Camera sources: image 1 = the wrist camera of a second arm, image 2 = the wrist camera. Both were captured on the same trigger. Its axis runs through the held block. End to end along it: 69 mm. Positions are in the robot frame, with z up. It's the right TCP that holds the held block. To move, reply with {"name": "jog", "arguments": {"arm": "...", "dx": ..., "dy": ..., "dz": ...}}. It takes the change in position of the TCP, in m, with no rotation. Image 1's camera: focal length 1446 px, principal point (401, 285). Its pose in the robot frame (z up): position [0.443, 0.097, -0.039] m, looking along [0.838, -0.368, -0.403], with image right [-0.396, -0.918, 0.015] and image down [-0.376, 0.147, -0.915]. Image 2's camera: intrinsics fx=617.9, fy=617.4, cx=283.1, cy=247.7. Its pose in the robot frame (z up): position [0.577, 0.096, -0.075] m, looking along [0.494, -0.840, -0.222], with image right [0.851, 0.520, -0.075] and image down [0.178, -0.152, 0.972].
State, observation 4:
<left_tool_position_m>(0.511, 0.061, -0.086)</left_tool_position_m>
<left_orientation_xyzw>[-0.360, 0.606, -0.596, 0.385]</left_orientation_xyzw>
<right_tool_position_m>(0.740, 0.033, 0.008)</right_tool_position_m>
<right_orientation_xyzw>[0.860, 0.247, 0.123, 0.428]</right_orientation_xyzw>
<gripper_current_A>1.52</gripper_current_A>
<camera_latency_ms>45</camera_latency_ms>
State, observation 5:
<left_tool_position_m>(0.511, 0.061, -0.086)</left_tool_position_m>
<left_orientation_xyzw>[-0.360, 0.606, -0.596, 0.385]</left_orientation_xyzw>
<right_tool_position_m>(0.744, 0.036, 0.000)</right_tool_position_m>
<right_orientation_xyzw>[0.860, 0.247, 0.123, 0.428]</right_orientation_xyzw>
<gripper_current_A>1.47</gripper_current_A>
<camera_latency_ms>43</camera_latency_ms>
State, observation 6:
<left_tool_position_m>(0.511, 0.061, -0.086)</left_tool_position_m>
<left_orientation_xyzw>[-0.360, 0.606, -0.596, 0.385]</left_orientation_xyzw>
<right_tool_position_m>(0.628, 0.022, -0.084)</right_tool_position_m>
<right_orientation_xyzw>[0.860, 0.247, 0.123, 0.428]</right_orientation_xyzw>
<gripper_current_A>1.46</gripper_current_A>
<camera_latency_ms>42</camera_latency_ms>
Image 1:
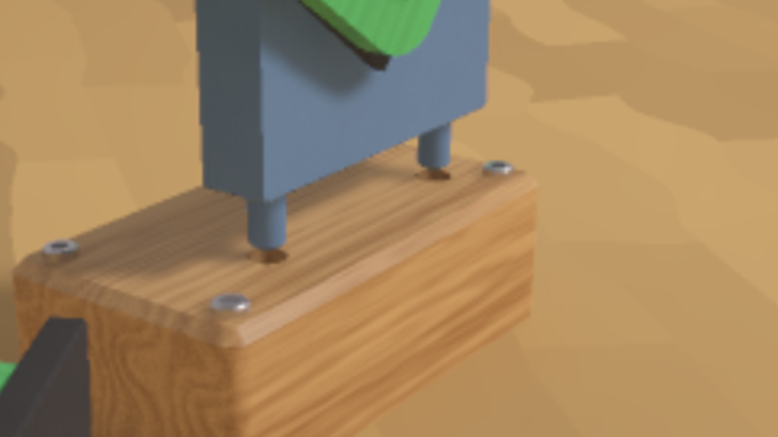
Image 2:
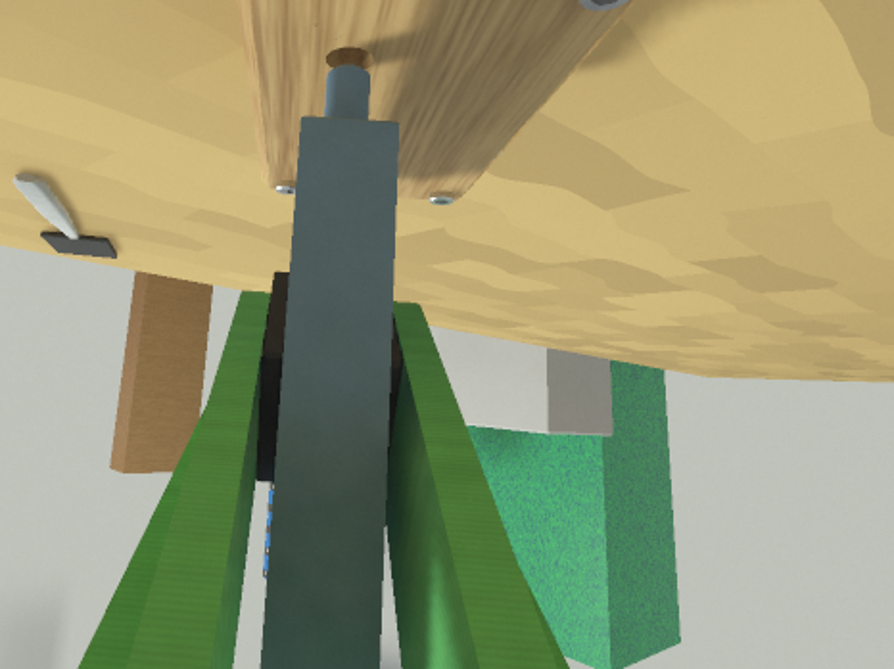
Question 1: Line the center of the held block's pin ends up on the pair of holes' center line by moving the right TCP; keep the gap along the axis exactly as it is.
{"name": "jog", "arguments": {"arm": "right", "dx": 0.000, "dy": 0.000, "dz": 0.000}}
